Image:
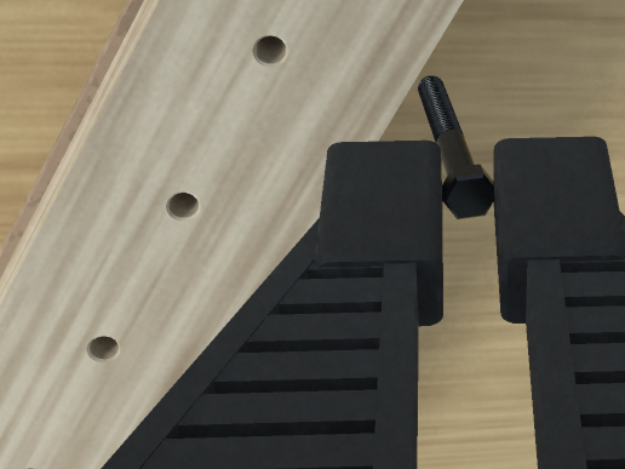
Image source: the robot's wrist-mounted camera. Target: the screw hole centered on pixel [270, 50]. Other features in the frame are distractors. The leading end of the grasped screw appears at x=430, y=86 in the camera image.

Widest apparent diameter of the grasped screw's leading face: 27 px
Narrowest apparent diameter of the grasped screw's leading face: 24 px
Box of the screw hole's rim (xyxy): [255, 37, 286, 64]
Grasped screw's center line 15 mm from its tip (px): x=454, y=152
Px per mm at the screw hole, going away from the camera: 7.9
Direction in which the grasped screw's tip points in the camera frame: [-0.19, -0.41, 0.89]
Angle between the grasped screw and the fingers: 14°
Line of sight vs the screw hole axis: 23°
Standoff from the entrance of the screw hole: 9.4 mm
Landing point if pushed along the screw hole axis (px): x=419, y=53
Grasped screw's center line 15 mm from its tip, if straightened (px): x=450, y=150
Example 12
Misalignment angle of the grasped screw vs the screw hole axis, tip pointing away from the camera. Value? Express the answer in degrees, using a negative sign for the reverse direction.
-1
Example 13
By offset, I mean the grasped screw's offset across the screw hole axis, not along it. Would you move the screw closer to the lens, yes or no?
Yes
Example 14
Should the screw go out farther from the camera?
No
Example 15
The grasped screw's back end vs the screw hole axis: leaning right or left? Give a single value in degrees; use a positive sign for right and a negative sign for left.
+1
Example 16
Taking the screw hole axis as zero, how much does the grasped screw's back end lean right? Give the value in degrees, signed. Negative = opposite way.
+1
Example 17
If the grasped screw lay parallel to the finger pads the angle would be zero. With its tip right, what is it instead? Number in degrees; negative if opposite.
-10
